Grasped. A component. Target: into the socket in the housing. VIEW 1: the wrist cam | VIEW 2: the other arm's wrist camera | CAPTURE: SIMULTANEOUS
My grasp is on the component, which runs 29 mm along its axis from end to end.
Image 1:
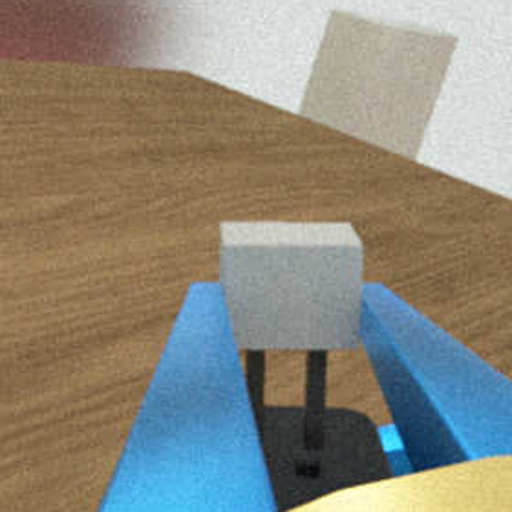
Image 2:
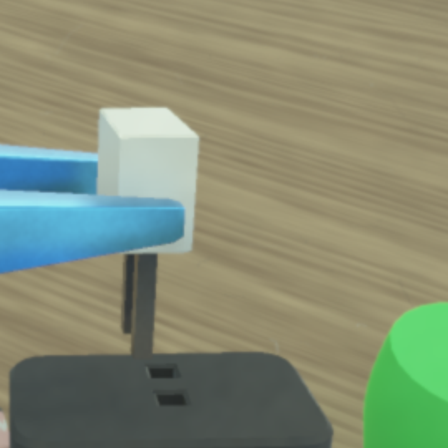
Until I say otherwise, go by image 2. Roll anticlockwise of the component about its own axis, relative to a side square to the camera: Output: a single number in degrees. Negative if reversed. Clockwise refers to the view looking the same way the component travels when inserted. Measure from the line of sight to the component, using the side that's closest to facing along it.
11

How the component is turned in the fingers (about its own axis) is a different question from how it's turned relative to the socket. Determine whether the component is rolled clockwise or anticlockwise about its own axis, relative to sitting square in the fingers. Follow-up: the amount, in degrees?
0°

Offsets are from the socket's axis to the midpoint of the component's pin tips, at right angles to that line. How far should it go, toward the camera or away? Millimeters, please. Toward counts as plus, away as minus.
-0.6 mm

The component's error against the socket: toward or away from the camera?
Toward

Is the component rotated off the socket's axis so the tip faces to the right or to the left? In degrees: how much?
1° left

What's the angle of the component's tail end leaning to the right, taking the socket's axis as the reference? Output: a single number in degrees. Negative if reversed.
1
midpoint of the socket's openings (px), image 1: (279, 468)
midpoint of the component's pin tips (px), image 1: (283, 443)
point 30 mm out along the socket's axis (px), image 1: (286, 262)
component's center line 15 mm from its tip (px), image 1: (286, 338)
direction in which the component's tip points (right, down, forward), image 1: [0.00, 0.98, 0.20]
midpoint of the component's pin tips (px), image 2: (135, 342)
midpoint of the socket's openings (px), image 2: (167, 383)
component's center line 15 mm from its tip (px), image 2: (140, 233)
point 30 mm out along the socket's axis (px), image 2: (176, 164)
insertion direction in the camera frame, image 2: [0.01, 0.93, 0.36]
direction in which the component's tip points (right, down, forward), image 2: [0.00, 0.93, 0.35]
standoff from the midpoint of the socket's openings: 6.1 mm
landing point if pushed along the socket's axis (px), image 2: (134, 384)
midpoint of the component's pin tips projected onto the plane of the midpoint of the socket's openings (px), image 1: (281, 485)
